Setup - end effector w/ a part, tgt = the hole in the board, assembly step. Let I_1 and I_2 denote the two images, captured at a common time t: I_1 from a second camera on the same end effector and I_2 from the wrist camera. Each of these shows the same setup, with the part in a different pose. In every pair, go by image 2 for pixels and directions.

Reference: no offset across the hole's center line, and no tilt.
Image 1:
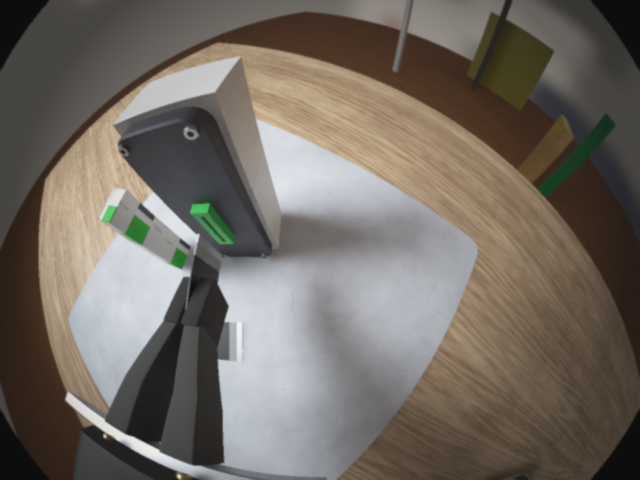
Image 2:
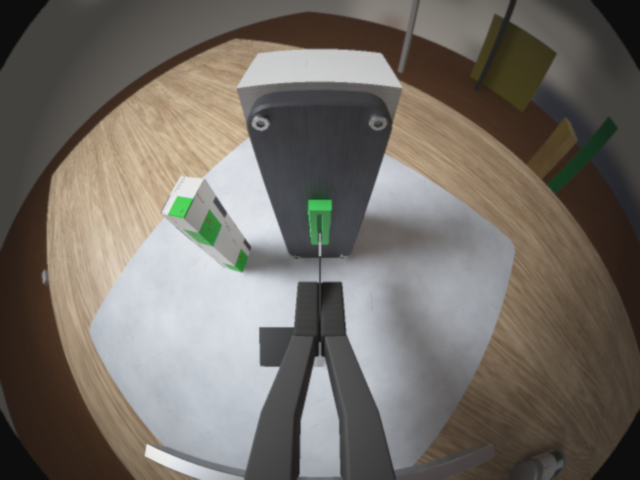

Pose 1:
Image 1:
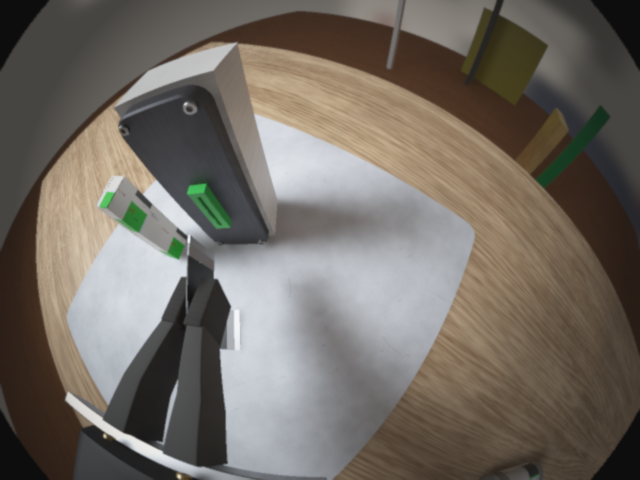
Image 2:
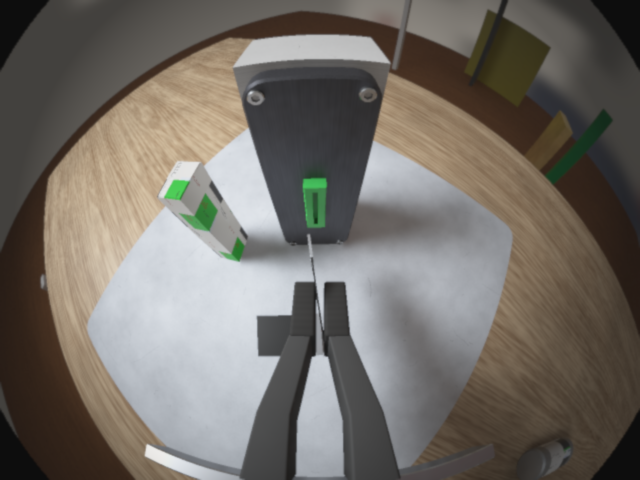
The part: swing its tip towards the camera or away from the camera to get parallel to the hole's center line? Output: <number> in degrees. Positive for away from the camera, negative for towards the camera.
1

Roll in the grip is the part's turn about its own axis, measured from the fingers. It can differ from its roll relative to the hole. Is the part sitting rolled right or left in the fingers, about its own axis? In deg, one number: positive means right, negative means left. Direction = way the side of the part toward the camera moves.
0

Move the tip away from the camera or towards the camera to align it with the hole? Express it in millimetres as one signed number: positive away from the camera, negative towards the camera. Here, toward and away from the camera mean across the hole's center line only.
-3.7

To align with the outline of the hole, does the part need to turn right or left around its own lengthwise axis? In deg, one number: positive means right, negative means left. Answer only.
0
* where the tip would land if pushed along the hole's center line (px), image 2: x=309, y=214
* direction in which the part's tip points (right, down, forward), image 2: [-0.15, -0.92, 0.37]

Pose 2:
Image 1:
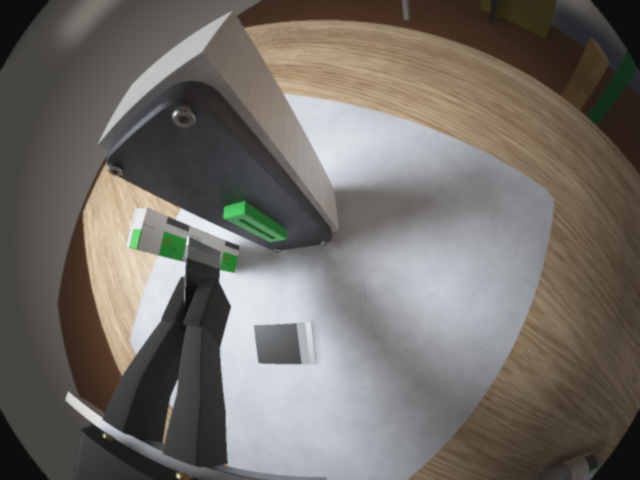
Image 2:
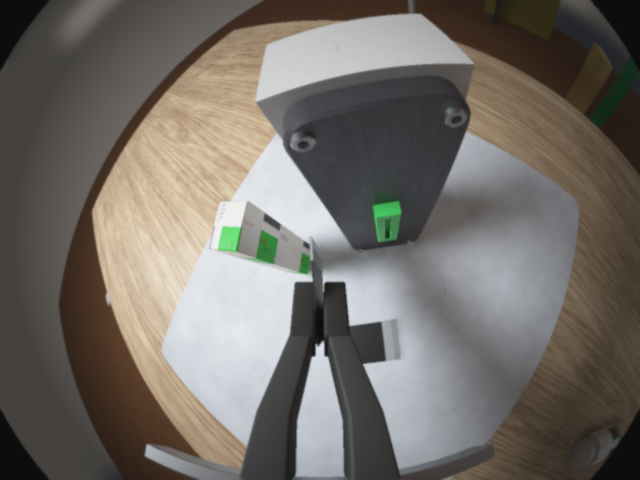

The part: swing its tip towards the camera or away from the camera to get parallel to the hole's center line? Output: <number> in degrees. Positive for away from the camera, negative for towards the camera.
-1

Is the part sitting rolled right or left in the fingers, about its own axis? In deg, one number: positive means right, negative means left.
-8

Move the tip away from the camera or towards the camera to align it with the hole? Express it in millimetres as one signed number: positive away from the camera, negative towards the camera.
-4.8

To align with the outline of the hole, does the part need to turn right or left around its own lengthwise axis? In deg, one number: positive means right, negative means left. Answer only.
-8
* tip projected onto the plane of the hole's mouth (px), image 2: x=315, y=242
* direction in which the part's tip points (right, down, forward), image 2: [-0.07, -0.95, 0.29]

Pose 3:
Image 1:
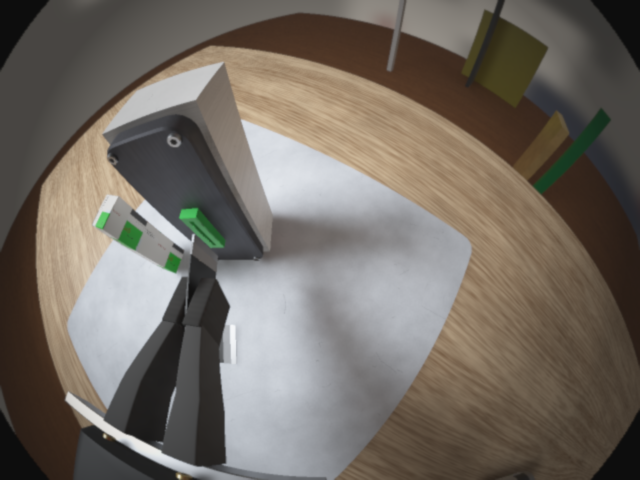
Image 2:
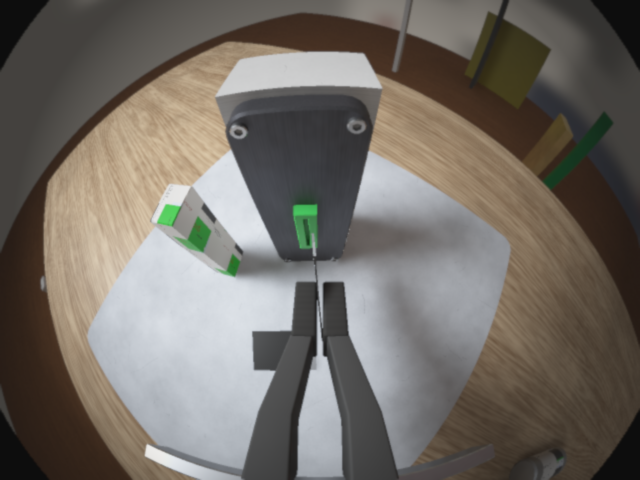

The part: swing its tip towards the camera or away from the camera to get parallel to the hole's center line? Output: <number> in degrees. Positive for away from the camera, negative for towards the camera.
-1

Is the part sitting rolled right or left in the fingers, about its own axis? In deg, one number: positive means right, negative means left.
0

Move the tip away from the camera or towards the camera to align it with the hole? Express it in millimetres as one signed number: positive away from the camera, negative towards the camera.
0.3

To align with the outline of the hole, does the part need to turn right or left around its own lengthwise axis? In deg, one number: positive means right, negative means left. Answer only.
0
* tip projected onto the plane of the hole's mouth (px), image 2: x=313, y=234
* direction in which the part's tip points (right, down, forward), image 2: [-0.09, -0.91, 0.41]

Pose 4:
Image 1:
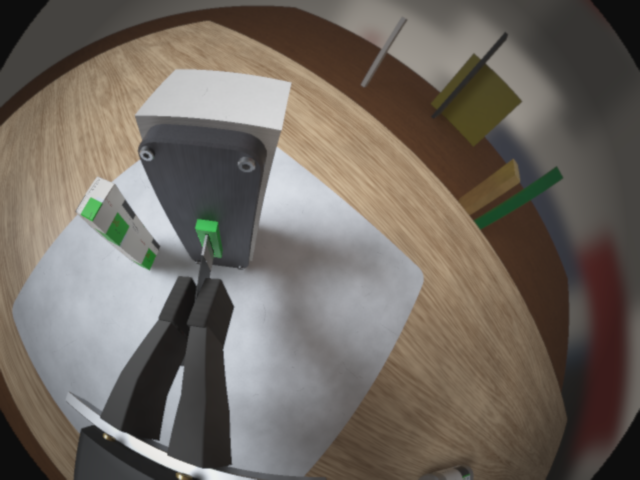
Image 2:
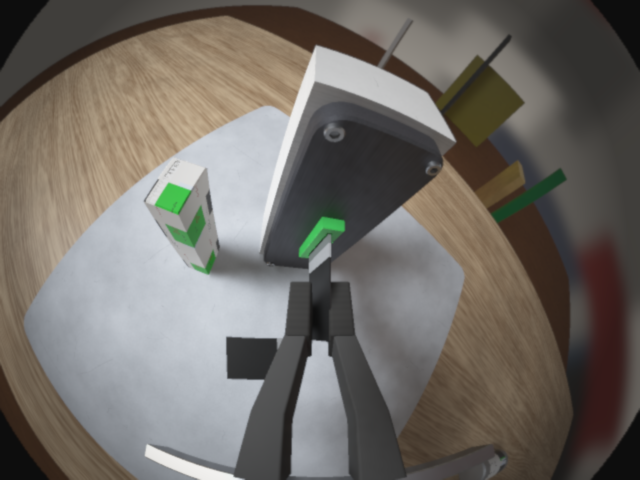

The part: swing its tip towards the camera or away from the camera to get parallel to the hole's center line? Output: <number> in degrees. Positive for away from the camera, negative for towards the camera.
0

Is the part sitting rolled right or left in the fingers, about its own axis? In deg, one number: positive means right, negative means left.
19

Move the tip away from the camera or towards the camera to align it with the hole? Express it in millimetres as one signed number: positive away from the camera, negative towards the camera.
-0.1

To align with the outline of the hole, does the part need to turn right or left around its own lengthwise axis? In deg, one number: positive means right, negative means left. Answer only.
0
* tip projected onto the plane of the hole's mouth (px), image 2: x=318, y=246
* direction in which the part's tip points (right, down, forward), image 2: [0.00, -0.92, 0.40]
